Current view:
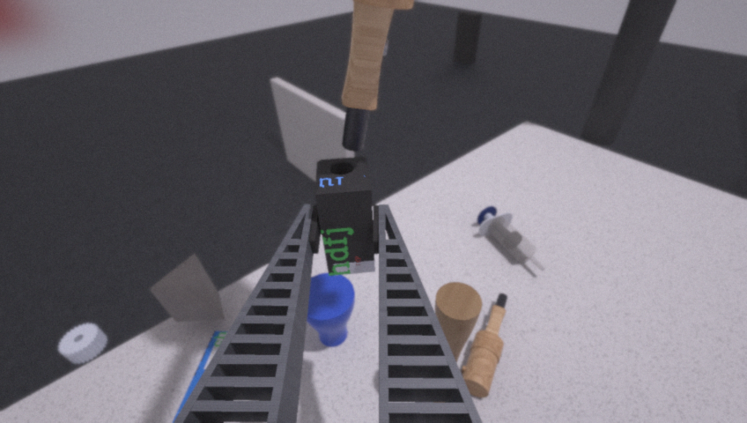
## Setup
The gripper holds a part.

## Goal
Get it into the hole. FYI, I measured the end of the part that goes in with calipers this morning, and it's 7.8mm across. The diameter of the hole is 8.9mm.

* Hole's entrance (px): (341, 167)
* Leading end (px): (352, 146)
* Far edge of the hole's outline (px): (341, 161)
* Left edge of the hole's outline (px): (329, 168)
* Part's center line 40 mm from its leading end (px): (370, 22)
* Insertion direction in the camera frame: [0.03, 0.78, 0.63]
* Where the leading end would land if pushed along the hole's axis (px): (354, 167)

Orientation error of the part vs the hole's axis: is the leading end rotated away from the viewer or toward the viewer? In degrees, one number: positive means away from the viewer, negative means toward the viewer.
1

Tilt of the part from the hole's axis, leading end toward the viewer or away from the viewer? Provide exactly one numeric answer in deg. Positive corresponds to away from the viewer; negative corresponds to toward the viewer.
1

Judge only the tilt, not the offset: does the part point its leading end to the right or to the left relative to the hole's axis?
Left

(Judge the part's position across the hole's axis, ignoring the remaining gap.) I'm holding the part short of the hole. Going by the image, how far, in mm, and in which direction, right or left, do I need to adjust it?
4.6 mm, left

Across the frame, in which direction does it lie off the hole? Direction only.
right
